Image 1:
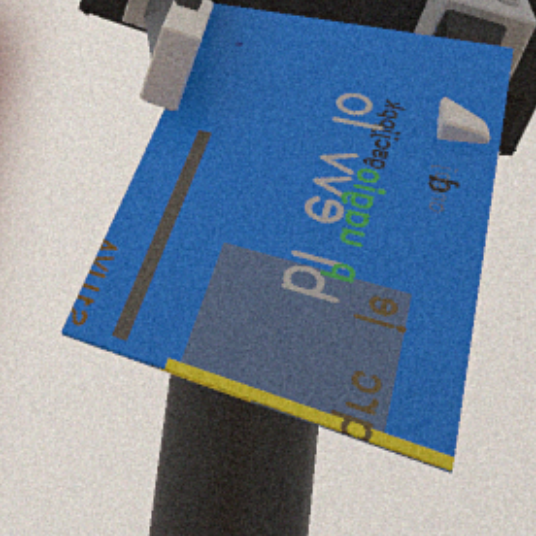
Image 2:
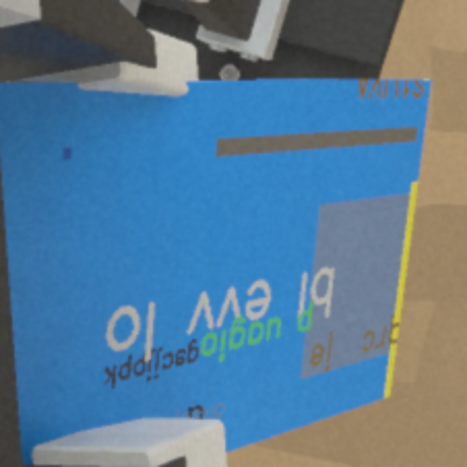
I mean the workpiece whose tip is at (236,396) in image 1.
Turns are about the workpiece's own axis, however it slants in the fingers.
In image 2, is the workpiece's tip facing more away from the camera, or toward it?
away

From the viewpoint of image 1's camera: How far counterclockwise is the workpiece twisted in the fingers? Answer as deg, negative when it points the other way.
+16
